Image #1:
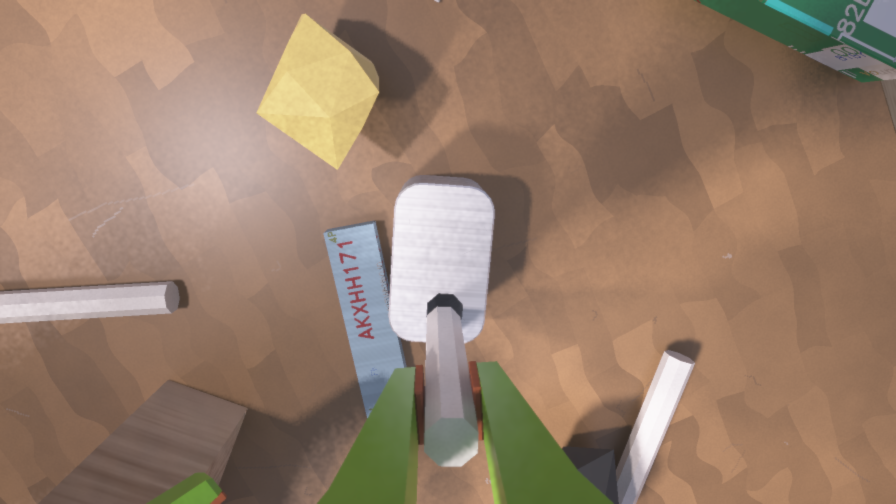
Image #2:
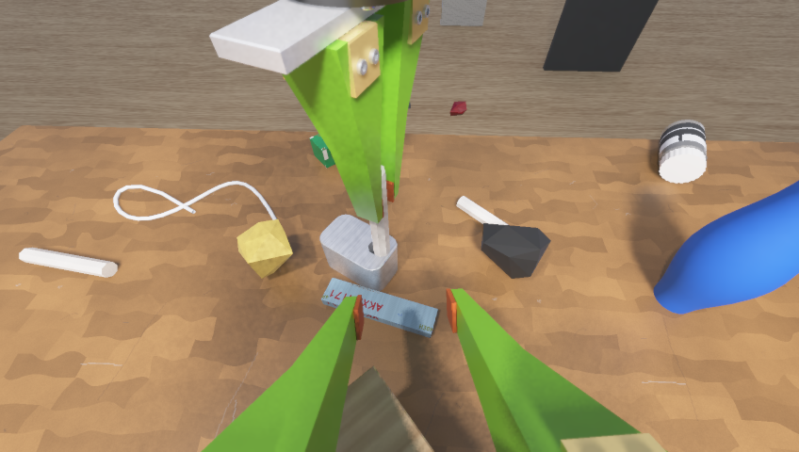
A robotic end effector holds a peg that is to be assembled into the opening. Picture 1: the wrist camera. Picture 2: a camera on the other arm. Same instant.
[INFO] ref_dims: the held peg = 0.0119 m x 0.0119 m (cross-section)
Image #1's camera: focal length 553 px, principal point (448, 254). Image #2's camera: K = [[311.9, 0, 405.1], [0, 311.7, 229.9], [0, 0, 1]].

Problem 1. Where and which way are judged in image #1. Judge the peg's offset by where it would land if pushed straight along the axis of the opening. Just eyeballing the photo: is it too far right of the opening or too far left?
It's too far left.
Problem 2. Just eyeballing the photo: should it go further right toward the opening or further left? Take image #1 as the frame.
It should go further right.
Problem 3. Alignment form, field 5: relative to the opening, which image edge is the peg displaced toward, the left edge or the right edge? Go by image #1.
Left edge
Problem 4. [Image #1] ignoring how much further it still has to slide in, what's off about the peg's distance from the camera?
it's too far
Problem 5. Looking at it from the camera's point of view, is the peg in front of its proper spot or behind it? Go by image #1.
behind
